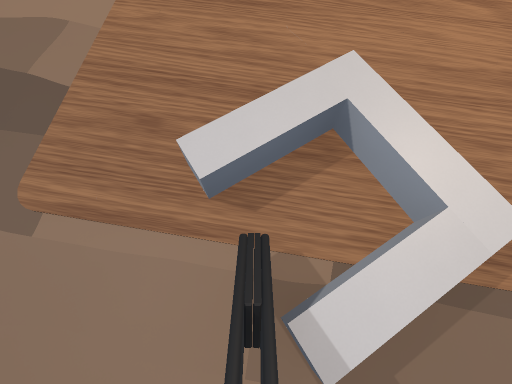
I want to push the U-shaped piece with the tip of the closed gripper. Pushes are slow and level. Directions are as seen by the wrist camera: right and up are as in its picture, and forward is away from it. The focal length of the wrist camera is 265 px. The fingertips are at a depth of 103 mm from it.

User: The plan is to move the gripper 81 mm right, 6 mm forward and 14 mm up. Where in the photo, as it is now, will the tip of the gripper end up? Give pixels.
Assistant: [451, 213]

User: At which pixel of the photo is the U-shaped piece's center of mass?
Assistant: [351, 180]

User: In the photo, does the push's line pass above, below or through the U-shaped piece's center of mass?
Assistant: Below it

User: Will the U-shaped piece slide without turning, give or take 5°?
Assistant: No.
